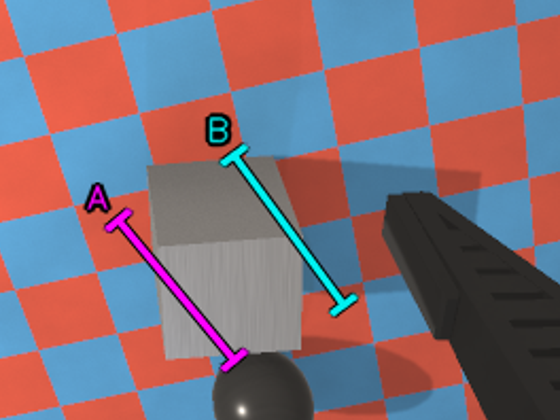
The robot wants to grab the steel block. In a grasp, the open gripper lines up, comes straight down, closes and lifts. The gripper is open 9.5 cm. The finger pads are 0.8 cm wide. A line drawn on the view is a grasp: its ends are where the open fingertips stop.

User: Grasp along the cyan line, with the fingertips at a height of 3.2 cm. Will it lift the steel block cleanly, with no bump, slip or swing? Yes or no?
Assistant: No
